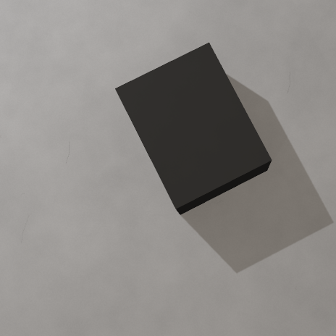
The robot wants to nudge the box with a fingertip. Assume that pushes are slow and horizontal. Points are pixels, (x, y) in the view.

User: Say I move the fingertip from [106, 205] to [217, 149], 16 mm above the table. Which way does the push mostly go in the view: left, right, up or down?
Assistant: right

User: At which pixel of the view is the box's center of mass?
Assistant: [194, 131]

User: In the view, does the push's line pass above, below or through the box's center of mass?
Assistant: Below it

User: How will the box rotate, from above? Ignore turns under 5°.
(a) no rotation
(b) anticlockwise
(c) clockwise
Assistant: b
